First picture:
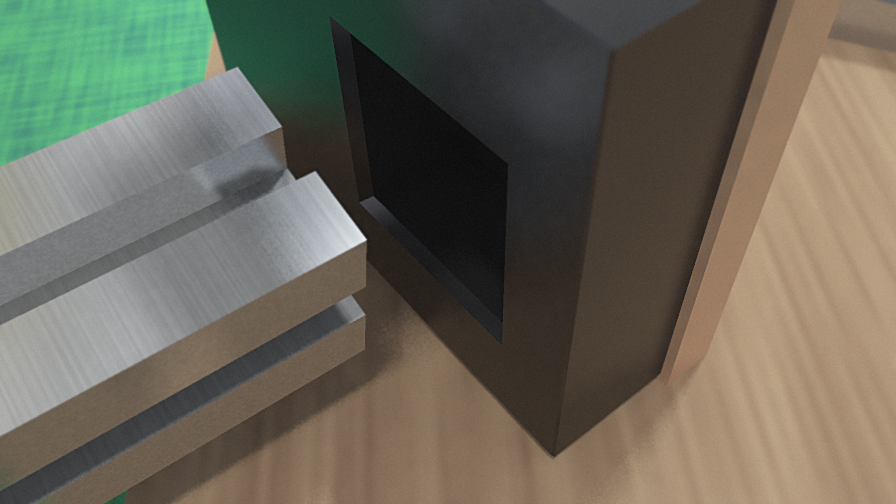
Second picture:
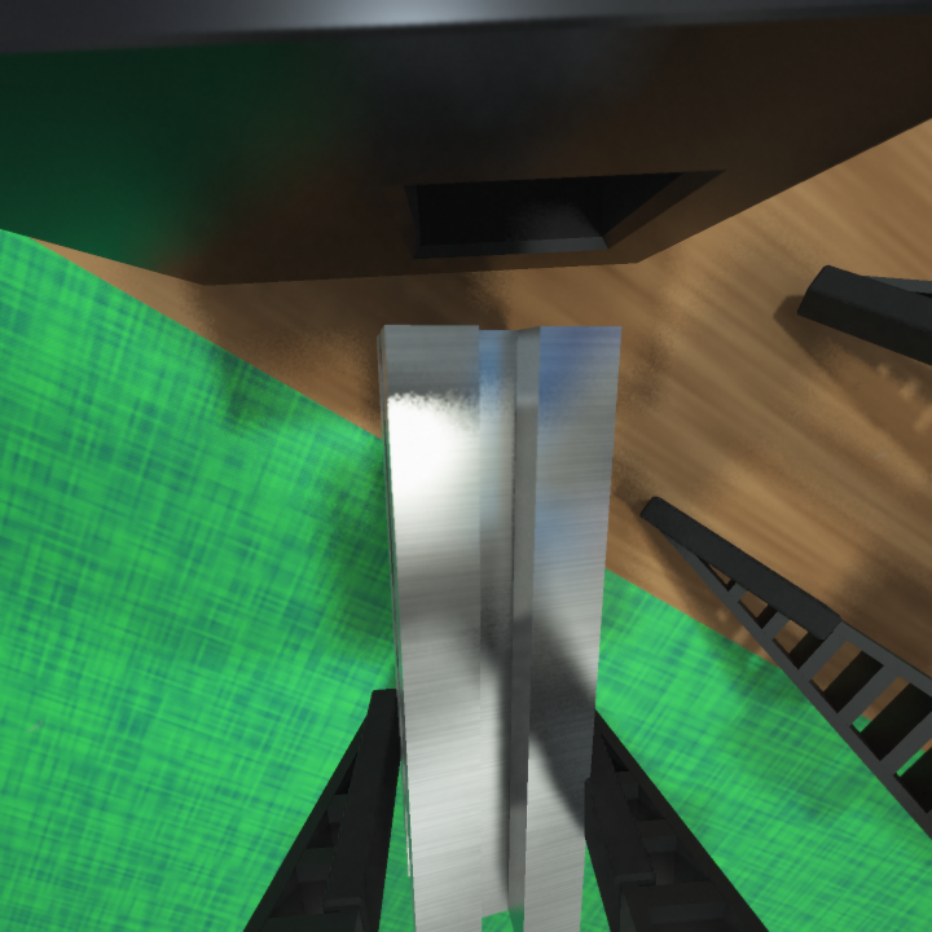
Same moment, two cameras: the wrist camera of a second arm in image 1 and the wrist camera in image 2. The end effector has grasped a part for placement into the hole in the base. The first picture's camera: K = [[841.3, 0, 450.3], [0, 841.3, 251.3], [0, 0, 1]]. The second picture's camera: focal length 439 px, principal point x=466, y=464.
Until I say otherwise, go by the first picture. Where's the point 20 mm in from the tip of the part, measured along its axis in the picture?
x=166, y=288

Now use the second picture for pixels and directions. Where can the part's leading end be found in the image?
x=479, y=332

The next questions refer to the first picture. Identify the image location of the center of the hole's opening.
x=418, y=187

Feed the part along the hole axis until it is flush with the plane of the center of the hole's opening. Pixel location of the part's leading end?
x=388, y=170

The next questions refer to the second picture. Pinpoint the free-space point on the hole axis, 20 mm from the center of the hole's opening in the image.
x=529, y=371

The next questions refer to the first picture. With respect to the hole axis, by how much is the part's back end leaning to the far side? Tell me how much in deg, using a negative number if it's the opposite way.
+1

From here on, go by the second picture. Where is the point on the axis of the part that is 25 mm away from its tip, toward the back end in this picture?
x=479, y=489

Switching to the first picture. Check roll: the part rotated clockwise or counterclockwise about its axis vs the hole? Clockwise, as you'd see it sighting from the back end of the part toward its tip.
Clockwise

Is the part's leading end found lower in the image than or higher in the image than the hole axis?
Higher

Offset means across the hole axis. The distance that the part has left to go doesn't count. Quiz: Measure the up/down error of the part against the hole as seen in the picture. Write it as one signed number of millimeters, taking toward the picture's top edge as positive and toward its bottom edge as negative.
+4.0 mm

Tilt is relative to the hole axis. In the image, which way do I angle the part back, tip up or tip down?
Tip up

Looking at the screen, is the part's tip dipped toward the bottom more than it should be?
Yes

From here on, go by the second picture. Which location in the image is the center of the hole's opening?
x=526, y=226

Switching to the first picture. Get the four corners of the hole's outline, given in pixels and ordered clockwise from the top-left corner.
x=338, y=33, x=497, y=166, x=493, y=330, x=364, y=201

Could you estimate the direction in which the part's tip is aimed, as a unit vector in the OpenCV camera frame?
[0.81, -0.46, 0.36]

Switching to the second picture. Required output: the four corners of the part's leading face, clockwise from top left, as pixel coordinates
x=384, y=325, x=621, y=326, x=534, y=337, x=376, y=337

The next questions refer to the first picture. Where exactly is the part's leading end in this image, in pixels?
x=305, y=217

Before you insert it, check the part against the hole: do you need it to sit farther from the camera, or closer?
Closer

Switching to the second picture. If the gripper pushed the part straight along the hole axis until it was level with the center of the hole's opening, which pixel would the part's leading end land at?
x=474, y=233

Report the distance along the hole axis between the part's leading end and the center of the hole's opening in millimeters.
13.8 mm

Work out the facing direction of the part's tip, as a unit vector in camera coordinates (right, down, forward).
[-0.01, -0.97, -0.24]

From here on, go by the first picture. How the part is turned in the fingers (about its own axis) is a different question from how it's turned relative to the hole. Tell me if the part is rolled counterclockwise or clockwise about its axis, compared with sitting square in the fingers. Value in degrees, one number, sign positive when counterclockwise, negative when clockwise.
-11
